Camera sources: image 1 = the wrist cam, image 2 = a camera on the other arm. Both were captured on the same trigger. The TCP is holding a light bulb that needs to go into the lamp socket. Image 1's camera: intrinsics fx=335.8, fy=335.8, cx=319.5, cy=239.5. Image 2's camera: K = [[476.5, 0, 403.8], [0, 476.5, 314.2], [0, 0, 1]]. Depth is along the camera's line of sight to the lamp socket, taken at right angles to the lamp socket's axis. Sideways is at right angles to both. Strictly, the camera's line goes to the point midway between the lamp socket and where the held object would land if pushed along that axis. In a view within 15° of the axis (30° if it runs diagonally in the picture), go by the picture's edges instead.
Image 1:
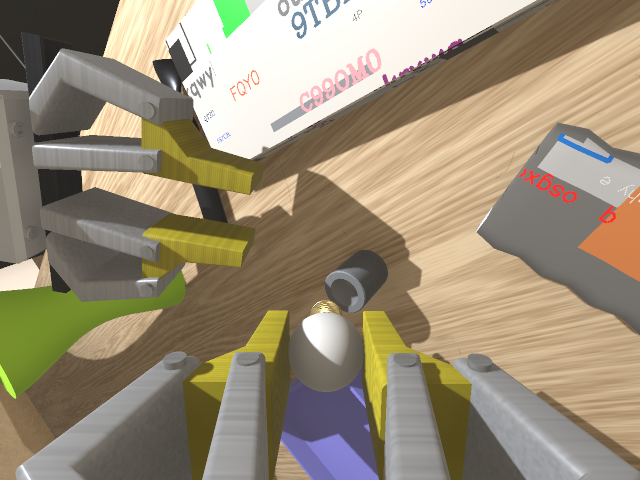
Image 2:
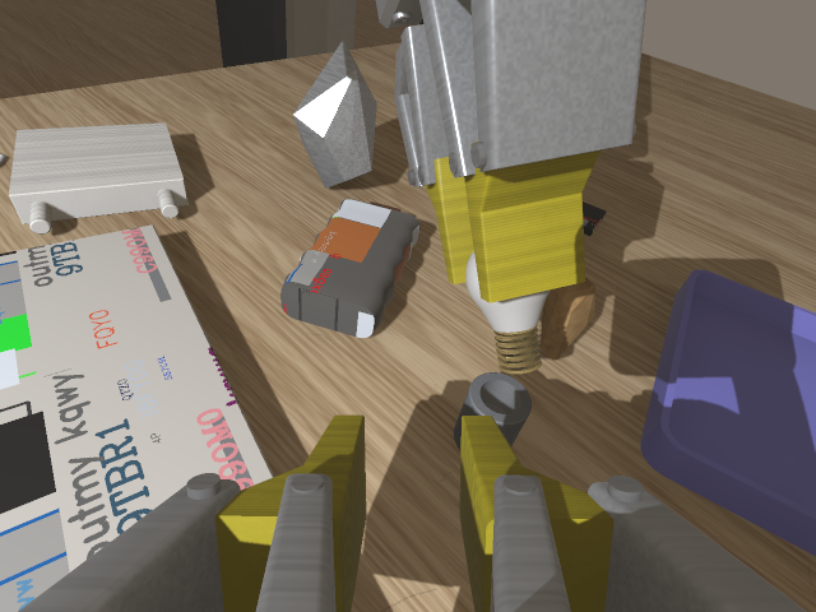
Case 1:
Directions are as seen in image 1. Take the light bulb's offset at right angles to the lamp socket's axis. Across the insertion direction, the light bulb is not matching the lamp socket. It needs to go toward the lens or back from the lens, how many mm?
Toward the lens, 1.4 mm.

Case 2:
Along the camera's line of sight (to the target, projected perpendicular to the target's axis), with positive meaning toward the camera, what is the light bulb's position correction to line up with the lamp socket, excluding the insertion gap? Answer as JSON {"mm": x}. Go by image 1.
{"mm": 1.4}

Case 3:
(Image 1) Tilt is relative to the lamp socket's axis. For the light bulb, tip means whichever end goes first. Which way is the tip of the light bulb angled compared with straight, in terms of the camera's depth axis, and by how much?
Away from the camera, 30°

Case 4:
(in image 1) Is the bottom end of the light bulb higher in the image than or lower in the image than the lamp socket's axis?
Lower

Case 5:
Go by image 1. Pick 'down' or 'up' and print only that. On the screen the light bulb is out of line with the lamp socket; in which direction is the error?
down
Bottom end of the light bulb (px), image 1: (326, 314)
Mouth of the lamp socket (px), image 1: (344, 292)
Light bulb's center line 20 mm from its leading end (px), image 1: (326, 340)
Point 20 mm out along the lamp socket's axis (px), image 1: (316, 319)
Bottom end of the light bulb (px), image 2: (520, 366)
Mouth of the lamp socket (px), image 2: (500, 396)
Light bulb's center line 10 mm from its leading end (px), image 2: (515, 332)
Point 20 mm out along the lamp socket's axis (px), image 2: (521, 351)
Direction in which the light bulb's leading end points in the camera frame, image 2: [0.18, 0.95, 0.24]
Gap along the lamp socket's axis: 13.7 mm
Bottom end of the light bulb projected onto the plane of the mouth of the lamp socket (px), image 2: (506, 396)
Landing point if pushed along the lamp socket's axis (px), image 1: (344, 296)

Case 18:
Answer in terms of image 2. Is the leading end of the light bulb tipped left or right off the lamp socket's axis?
Right

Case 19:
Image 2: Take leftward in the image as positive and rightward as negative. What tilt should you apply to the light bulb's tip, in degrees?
29°
